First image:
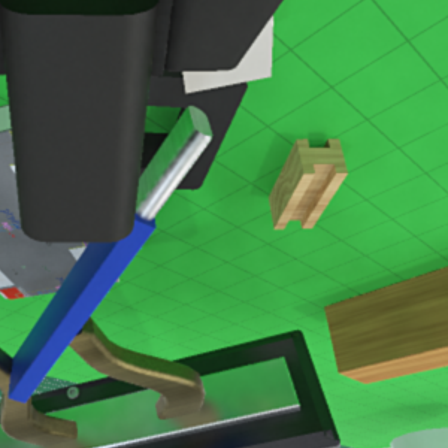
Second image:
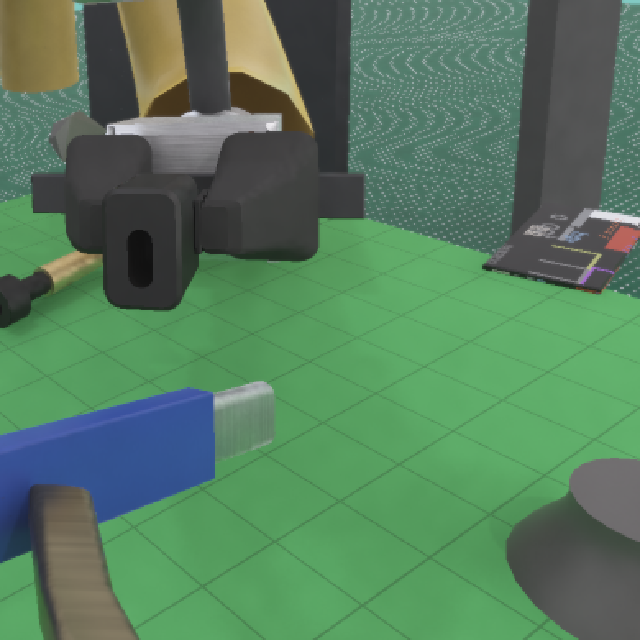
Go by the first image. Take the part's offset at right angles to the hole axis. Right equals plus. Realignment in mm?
-19.0 mm
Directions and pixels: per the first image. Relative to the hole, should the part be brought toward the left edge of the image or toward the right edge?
It should be brought toward the left edge.
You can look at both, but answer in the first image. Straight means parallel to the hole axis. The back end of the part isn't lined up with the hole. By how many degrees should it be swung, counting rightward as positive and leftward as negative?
+25°
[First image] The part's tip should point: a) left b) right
a
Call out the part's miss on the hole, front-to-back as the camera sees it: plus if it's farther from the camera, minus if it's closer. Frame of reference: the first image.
+28.4 mm
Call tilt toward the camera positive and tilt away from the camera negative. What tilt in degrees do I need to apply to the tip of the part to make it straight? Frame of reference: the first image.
+11°
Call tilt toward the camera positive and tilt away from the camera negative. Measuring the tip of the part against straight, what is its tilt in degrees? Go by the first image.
-11°
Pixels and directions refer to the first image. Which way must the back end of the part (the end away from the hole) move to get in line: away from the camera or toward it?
Away from the camera
